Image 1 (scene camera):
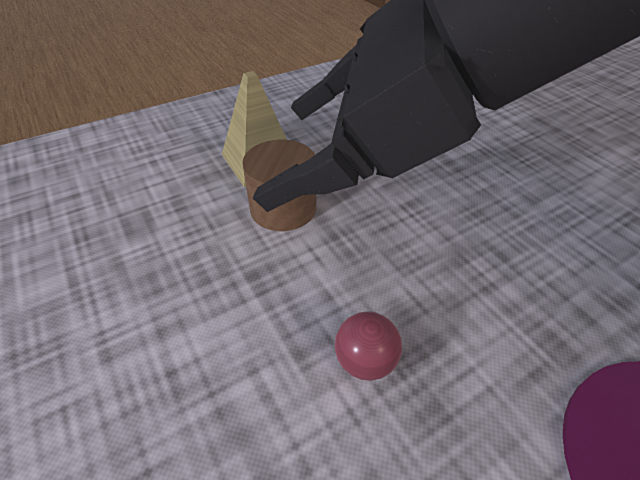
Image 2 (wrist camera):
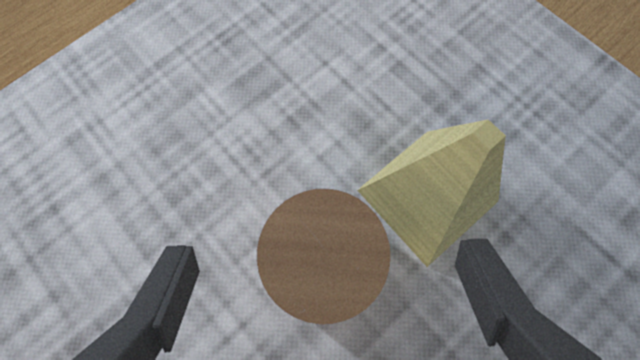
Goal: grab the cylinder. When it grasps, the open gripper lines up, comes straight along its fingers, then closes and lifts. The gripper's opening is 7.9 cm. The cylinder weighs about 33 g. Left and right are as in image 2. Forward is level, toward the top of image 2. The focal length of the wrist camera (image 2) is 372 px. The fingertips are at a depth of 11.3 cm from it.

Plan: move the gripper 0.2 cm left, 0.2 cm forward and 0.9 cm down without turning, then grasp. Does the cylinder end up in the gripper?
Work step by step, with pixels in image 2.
Open fingertips: (201, 254) and (441, 249)
Their height above the table: 3.5 cm
Way in: clear.
The fingers overlap it by 1.0 cm from their tips.
Width at the pads: 4.2 cm
Once gripped, the pads press on it head-on.
Weight: about 33 g
Center of mass: (323, 258)
The pads can hold that.
Answer: Yes.

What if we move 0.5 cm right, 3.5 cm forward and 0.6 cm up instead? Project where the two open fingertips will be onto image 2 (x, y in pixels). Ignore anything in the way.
(218, 143) and (468, 137)

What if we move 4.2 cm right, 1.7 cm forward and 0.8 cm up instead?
(336, 196) and (605, 189)

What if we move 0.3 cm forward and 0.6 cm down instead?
(203, 250) and (449, 244)

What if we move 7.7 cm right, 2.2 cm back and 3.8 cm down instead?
(424, 325) and (632, 321)

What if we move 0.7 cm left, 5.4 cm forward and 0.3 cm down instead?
(194, 104) and (417, 98)
